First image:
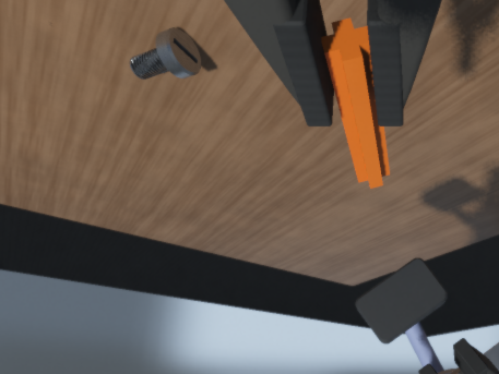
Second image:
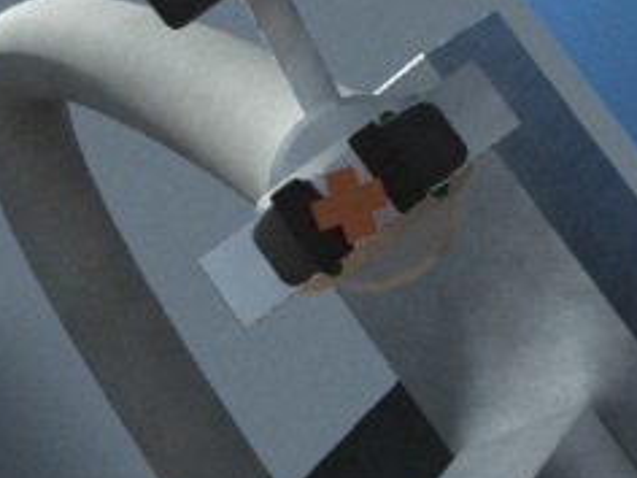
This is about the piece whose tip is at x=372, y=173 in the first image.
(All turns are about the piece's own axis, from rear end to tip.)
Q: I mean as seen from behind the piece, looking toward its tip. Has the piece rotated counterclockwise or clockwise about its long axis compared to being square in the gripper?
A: Counterclockwise
